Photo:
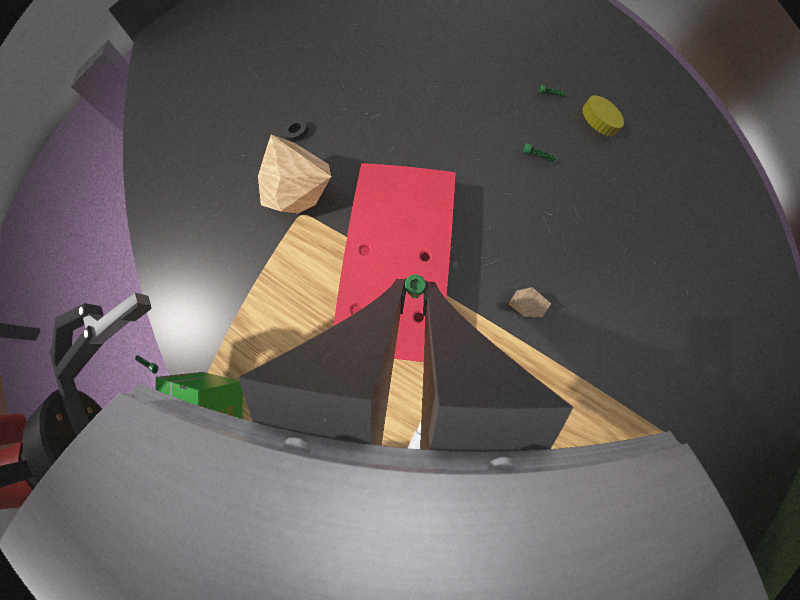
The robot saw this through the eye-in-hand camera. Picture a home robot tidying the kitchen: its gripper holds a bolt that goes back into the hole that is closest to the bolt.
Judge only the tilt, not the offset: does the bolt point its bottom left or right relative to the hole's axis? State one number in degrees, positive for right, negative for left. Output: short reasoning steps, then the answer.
Bottom at [414, 293]
30 mm back along its center line: [415, 284]
If it were straight, that would be at [417, 282]
The difference has a component of 2.1 px left
At about 2.3 px/mm, that's 2.1 / 2.3 = 0.9 mm
Its top leans asin(0.9 / 30) = 2° that way, so its bottom points right
Answer: 2
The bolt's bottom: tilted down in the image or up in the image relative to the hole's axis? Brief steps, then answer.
Bottom at [414, 293]
30 mm back along its center line: [415, 284]
If it were straight, that would be at [417, 282]
The difference has a component of 2.7 px down in the image
At about 2.26 px/mm, that's 2.7 / 2.26 = 1.2 mm
Its top leans asin(1.2 / 30) = 2° that way, so its bottom points up in the image
Answer: Up
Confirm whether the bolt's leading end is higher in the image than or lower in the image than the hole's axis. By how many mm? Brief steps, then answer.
Bottom at [414, 293], hole at [419, 317]
Gap along the axis ≈ 30.8 mm
Pushed straight in, it lands at [413, 301]
Its miss has a component of 16.0 px up in the image
Scale that way ≈ 1.57 px/mm
Offset = 16.0 / 1.57 = 10.2 mm
Answer: Higher, 10.2 mm
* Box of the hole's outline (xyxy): [414, 312, 424, 322]
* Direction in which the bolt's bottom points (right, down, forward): [0.02, 0.11, 0.99]
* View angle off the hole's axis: 6 deg
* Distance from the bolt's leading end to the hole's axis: 10.9 mm
